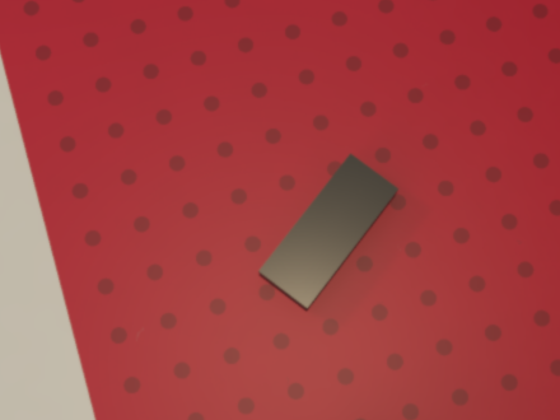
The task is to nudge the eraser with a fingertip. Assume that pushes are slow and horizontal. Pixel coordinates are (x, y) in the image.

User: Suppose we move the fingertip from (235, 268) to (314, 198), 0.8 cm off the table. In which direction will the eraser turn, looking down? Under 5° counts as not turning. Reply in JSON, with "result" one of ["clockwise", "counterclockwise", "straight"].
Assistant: {"result": "straight"}
